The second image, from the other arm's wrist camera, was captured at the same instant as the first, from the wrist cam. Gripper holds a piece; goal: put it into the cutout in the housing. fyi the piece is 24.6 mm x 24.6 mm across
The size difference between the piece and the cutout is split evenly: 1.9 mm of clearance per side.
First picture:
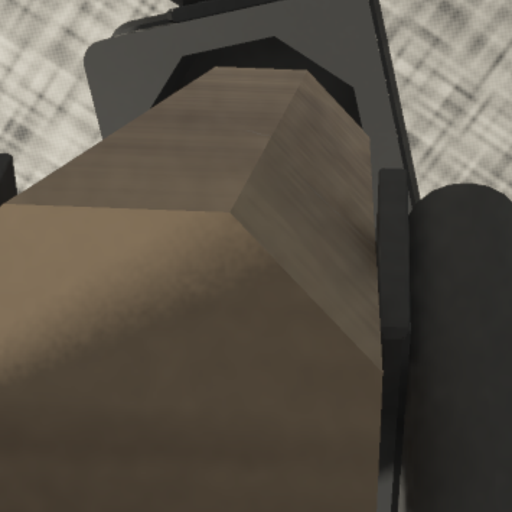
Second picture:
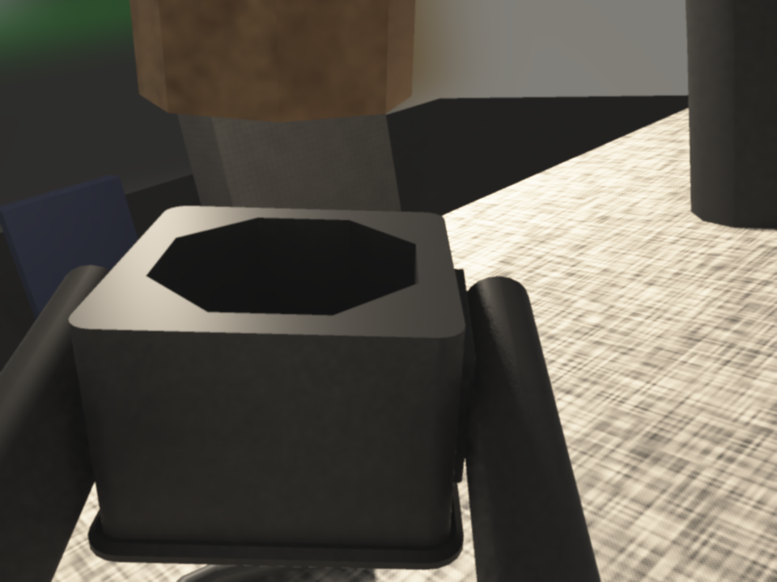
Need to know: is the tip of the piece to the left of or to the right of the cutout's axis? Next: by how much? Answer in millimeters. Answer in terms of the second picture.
Left, 1 mm
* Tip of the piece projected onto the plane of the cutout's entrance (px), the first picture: [269, 156]
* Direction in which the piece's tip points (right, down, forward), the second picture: [-0.03, 0.91, 0.41]

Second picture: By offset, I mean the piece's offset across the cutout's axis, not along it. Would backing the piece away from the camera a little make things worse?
No

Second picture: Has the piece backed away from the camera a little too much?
No
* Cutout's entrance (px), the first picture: [253, 156]
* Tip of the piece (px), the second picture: [278, 94]
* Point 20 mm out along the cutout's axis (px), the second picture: [284, 73]
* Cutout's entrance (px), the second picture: [289, 258]
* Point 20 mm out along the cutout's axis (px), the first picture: [239, 181]
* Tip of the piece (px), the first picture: [258, 178]
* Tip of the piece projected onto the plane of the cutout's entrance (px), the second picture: [284, 265]
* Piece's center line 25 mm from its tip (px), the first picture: [239, 217]
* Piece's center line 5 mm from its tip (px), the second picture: [277, 42]
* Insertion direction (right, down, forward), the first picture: [0.00, -0.19, 0.98]

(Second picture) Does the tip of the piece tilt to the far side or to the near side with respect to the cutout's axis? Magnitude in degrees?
0°
